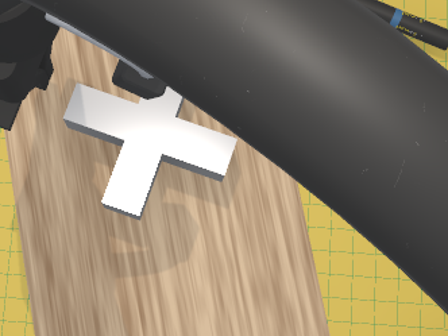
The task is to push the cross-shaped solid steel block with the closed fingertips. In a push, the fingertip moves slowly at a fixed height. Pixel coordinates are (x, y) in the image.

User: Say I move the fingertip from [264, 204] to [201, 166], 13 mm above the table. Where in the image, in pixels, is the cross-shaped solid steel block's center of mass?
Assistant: [150, 133]

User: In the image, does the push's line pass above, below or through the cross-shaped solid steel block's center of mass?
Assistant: Through it

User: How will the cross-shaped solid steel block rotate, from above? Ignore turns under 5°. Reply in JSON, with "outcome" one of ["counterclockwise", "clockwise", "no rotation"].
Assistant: {"outcome": "no rotation"}
